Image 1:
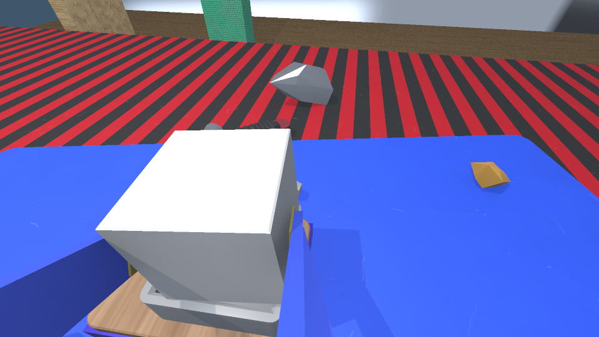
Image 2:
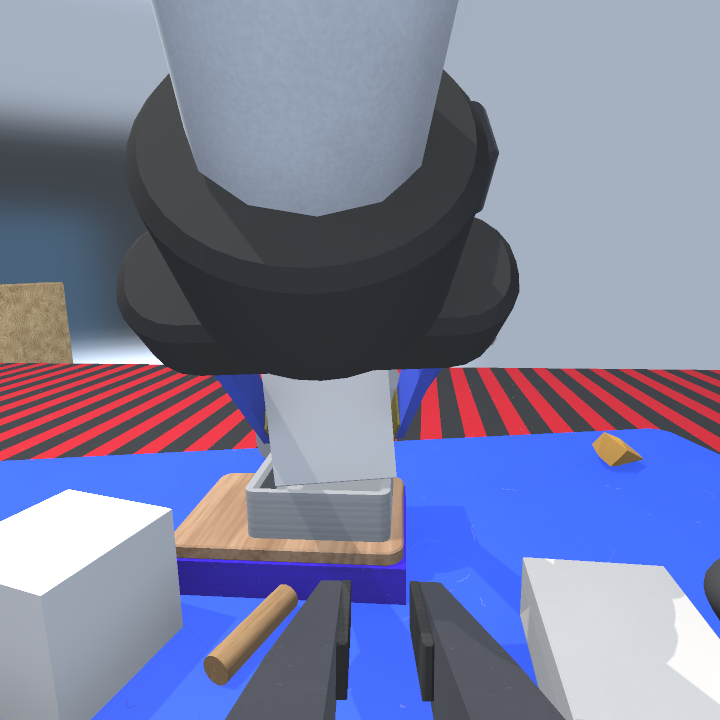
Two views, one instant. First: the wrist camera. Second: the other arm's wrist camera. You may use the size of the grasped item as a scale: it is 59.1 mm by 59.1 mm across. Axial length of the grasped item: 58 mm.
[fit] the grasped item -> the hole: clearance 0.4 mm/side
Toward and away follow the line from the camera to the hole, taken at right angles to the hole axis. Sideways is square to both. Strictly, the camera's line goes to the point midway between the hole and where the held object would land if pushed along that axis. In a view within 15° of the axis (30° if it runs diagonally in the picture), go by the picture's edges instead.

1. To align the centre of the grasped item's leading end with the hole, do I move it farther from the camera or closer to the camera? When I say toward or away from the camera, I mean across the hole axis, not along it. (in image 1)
Farther

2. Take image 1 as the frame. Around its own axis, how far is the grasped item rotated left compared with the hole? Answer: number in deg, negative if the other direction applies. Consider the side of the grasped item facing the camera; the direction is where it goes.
-4

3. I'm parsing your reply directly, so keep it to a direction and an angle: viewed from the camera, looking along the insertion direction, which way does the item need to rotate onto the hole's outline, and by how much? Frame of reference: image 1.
clockwise 4°

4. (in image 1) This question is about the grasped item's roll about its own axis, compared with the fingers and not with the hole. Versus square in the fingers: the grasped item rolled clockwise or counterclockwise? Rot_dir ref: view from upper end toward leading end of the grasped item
Clockwise

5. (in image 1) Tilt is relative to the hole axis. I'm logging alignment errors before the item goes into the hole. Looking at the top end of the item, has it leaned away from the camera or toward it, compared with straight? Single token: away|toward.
away

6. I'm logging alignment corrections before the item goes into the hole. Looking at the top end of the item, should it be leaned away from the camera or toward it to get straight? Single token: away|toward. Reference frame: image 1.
toward

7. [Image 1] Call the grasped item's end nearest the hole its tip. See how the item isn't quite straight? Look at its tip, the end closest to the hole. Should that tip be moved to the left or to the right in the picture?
Left

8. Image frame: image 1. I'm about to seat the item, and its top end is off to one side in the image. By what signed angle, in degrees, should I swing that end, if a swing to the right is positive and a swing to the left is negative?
3°

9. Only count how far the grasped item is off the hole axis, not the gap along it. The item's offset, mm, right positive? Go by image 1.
5.1 mm

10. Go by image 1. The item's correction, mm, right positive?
-5.1 mm

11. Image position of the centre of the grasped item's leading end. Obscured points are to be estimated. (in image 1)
(242, 246)

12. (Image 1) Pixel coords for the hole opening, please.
(231, 244)

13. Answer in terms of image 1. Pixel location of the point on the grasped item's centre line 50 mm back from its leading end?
(216, 182)

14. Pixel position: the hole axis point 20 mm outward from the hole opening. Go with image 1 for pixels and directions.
(224, 224)

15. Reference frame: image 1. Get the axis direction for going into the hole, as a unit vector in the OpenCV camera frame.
[-0.01, 0.73, 0.68]

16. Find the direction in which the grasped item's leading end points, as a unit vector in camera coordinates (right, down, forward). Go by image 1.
[0.06, 0.75, 0.66]

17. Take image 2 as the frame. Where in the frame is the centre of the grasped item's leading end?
(339, 460)

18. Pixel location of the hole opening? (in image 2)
(326, 464)

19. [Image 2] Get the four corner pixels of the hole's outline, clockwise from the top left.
(286, 443), (383, 445), (378, 489), (257, 486)

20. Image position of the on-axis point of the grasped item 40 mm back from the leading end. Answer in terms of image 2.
(332, 388)

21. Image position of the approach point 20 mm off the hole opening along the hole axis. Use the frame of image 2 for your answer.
(325, 429)

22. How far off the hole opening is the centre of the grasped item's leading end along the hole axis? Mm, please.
2.8 mm

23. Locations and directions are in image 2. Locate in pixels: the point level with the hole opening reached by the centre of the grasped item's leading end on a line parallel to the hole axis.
(339, 465)

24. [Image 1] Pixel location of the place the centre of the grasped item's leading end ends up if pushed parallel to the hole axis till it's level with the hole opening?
(243, 248)
